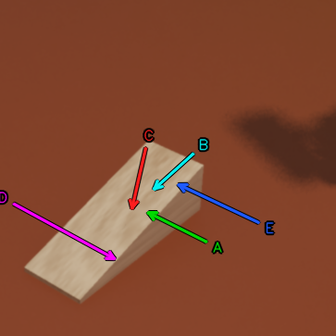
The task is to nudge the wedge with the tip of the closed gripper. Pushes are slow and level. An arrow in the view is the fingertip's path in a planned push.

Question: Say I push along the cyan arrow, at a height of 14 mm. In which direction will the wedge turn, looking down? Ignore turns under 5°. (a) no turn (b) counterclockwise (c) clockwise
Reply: a
